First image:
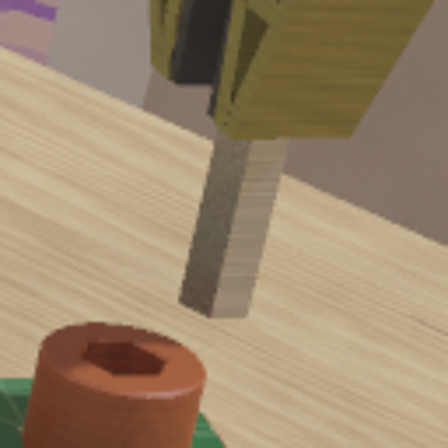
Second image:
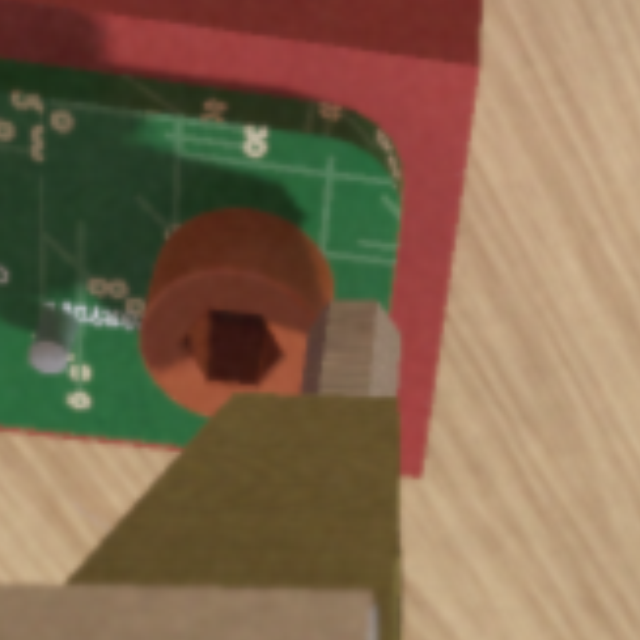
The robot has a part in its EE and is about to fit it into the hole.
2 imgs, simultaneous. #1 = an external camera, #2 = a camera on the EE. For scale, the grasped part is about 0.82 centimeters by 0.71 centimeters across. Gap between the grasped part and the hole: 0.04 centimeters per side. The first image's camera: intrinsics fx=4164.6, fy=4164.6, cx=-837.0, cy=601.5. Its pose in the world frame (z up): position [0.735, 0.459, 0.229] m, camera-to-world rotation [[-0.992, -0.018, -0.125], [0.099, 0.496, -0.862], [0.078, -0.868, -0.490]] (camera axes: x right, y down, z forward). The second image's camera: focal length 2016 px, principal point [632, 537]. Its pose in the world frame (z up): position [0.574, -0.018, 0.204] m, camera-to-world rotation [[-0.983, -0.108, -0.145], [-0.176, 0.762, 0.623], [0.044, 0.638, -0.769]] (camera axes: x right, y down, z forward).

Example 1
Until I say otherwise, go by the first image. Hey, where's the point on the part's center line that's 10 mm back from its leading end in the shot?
[234, 217]

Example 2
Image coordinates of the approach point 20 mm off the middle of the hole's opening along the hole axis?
[162, 176]

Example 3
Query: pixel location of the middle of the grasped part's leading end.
[213, 305]

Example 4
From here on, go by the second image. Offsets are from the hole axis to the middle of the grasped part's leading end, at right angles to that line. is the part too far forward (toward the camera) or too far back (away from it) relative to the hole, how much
too far forward, 6.5 mm

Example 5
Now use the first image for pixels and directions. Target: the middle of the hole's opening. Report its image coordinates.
[123, 357]

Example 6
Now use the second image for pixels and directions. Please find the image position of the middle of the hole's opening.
[232, 349]

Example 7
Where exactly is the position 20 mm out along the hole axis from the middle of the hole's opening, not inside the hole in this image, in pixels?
[206, 485]

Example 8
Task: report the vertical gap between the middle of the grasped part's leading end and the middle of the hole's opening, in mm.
3.3

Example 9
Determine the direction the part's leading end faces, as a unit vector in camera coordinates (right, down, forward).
[-0.05, -0.64, 0.76]

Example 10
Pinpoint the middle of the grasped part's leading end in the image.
[354, 330]

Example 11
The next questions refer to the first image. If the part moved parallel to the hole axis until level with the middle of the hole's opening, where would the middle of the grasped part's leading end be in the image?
[207, 334]

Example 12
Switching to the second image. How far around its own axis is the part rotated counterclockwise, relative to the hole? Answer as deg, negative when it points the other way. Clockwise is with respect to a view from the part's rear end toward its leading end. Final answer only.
6

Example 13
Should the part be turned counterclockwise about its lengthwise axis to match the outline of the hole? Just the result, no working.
No

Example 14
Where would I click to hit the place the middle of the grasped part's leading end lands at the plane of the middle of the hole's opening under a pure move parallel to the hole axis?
[357, 310]
